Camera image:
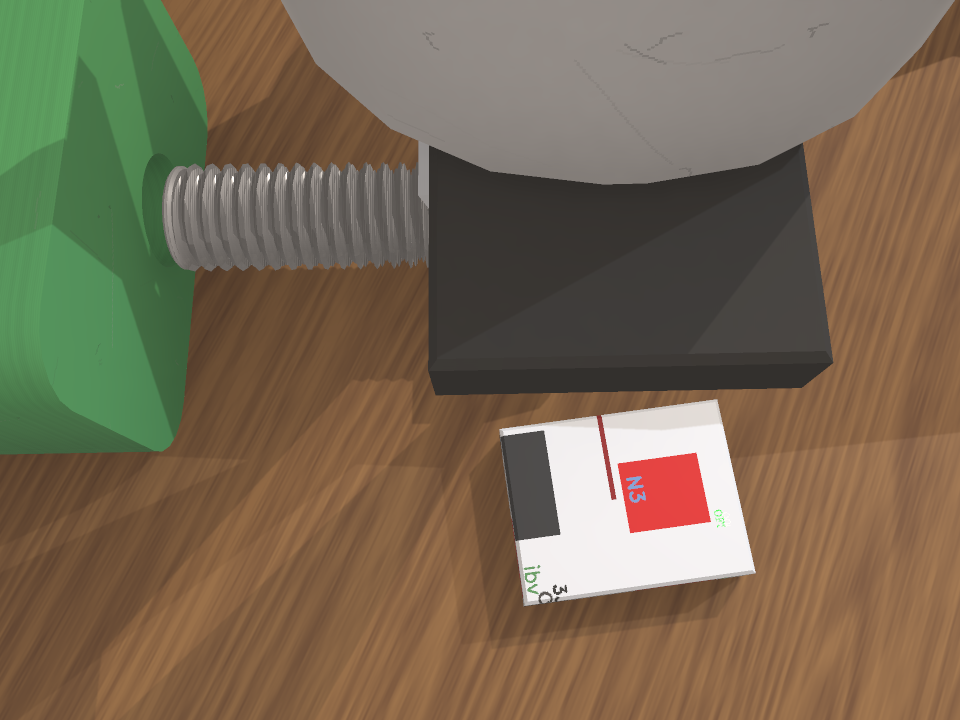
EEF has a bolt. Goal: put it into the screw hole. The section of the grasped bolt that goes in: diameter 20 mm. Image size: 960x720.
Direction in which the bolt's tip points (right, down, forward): [-1.00, 0.01, 0.02]
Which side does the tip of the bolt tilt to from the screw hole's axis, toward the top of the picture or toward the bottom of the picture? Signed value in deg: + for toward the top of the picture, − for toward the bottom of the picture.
1
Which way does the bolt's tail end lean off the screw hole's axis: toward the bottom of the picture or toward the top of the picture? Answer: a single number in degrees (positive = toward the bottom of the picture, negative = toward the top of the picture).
1
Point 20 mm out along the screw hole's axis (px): [269, 208]
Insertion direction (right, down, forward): [-1.00, 0.02, 0.02]
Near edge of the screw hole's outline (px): [142, 211]
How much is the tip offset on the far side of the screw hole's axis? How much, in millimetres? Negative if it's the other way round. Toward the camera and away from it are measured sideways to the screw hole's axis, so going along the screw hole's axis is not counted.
-2.4
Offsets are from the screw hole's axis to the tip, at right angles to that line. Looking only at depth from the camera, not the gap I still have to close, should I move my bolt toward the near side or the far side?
Toward the far side.
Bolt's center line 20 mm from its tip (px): [286, 217]
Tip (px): [180, 218]
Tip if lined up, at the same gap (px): [184, 210]
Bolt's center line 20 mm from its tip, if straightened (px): [286, 215]
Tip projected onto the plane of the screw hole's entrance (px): [160, 218]
